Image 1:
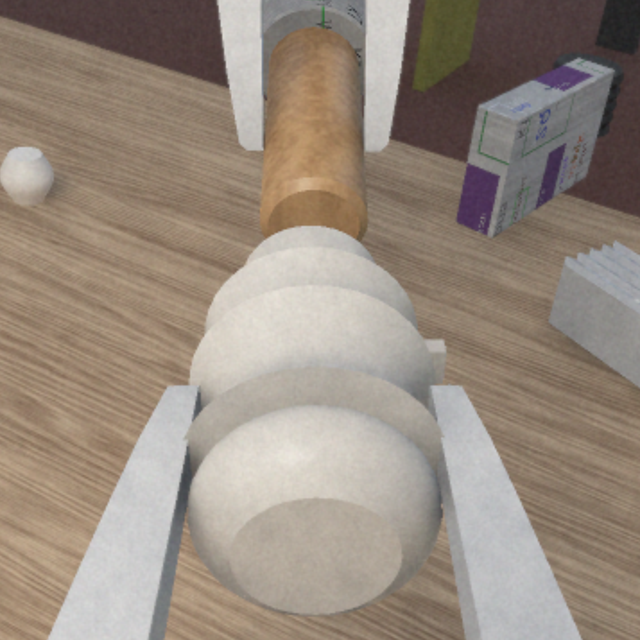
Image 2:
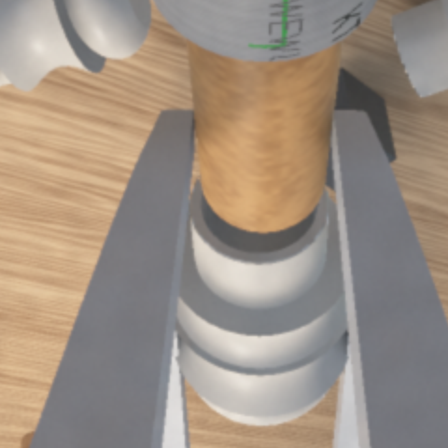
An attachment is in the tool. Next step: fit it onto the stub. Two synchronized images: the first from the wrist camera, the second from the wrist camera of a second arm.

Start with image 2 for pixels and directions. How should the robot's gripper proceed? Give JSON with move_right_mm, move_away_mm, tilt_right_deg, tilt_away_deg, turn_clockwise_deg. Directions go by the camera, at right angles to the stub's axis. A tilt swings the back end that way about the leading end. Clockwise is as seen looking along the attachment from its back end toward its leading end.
{"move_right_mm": 0.6, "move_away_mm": -2.0, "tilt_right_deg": -1, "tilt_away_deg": 9, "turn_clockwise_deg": 0}
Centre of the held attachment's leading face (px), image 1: (310, 285)
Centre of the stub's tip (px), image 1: (313, 226)
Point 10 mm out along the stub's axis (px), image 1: (313, 262)
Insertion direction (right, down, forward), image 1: [-0.01, -0.71, 0.70]
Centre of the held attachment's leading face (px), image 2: (259, 201)
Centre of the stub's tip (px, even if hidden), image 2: (263, 178)
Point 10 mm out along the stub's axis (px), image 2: (262, 203)
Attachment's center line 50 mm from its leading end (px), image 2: (262, 334)
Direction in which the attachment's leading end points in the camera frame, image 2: [0.00, -0.66, -0.75]
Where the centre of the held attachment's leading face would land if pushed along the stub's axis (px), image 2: (259, 166)
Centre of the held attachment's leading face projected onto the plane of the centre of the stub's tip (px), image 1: (310, 235)
